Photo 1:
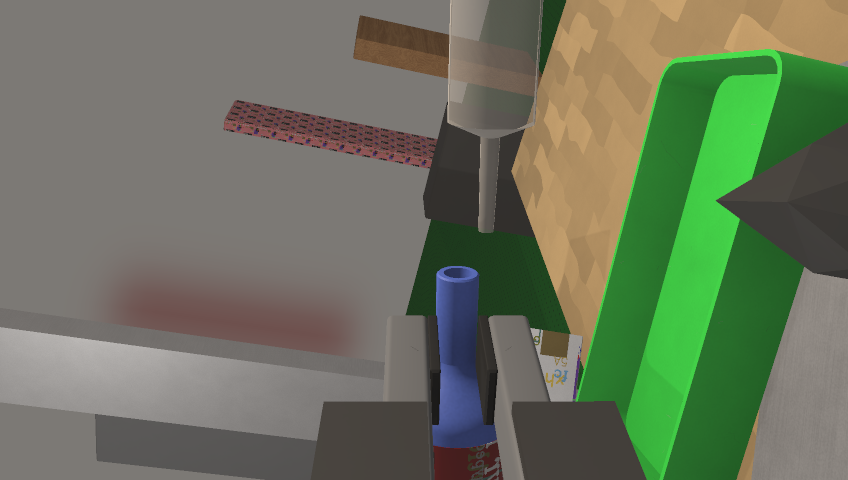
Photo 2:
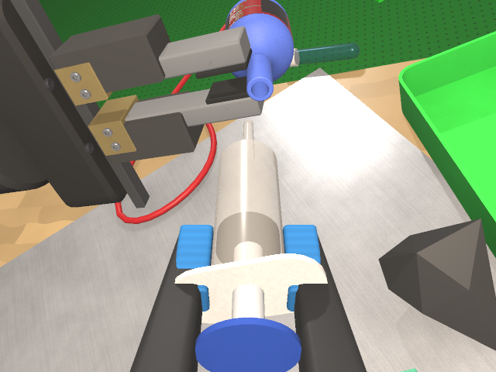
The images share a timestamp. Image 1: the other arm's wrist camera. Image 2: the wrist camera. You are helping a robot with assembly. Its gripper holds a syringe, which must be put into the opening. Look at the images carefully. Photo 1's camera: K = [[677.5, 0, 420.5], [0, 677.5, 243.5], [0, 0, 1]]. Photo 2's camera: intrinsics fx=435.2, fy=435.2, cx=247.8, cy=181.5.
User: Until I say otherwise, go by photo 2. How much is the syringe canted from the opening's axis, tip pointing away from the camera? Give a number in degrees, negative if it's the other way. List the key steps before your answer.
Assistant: If it were straight, the syringe would be seen about 32° from end-on
It's seen about 32° from end-on
Its tail end leans 32 - 32 = 0°
Final answer: 0
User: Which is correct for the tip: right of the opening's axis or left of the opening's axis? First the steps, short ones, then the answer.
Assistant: Tip at (248, 123), opening at (260, 89)
Gap along the axis ≈ 12.6 mm
Pushed straight in, it lands at (248, 105)
Its miss has a component of 12.2 px left
Scale that way ≈ 2.61 px/mm
Offset = 12.2 / 2.61 = 4.7 mm
Final answer: left
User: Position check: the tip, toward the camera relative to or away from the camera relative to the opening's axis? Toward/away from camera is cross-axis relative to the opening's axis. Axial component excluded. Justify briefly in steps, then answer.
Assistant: Photo 2: tip at (248, 123), opening at (260, 89)
Photo 1: tip at (486, 230), opening at (458, 272)
Let g be the gap along the axis, d the offset away from photo 2's camera, and s the offset to the right in photo 2
s ≈ -4.7 mm
In photo 2 it looks 11.8 mm out along the axis: 0.47 g + 0.88 d + 0.03 s = 11.8
In photo 1 it looks 9.6 mm out along the axis: 0.93 g - 0.06 d + 0.36 s = 9.6
Solving: g = 12.6 mm, d = 6.8 mm
Final answer: away
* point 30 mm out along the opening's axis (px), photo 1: (462, 148)
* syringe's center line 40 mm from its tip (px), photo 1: (494, 44)
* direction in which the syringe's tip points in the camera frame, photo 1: [-0.01, 0.95, 0.33]
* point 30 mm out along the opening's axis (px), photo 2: (262, 133)
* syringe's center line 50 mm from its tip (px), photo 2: (248, 219)
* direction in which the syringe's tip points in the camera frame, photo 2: [0.00, -0.64, 0.77]
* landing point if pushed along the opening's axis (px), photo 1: (483, 282)
